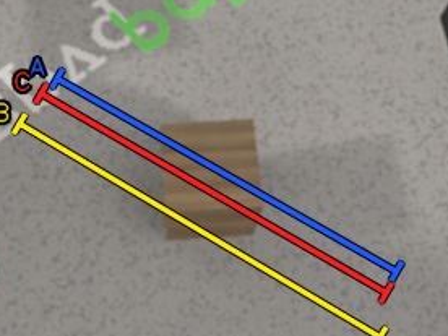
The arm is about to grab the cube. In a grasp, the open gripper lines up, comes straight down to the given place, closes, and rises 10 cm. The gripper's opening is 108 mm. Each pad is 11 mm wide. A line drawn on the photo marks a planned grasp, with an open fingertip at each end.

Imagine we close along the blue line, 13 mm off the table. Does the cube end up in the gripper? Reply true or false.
true
